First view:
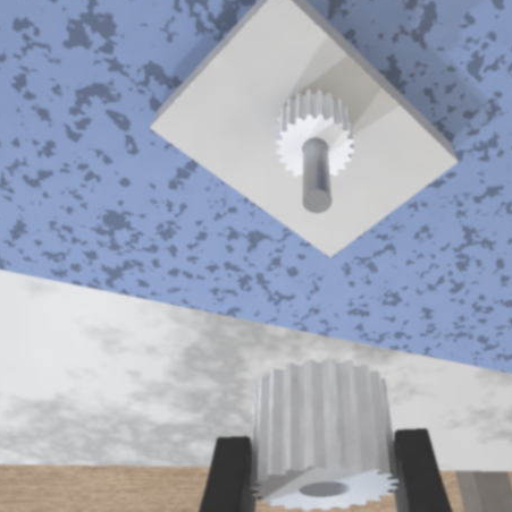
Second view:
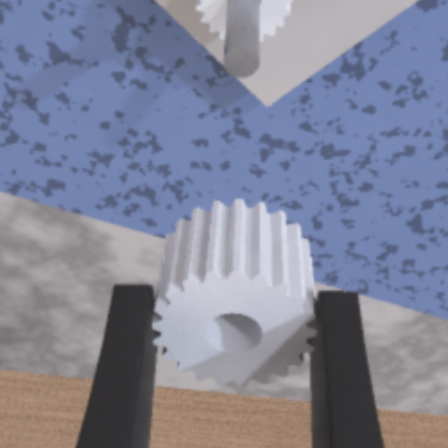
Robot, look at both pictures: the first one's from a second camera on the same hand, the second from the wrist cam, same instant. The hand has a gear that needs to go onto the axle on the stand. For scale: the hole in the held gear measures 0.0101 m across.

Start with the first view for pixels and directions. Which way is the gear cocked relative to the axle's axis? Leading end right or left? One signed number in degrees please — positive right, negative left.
0

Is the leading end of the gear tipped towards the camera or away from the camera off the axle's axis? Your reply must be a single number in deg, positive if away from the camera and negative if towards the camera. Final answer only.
-10

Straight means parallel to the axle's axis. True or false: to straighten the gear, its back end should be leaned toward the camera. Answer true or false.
true
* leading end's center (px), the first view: (320, 389)
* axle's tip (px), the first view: (317, 201)
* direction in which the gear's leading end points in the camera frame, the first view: [-0.04, -0.71, 0.70]
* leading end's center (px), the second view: (237, 259)
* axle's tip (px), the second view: (241, 62)
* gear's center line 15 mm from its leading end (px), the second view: (234, 312)
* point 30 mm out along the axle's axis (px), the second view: (238, 133)
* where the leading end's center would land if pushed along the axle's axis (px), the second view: (243, 62)
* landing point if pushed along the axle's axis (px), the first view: (315, 201)
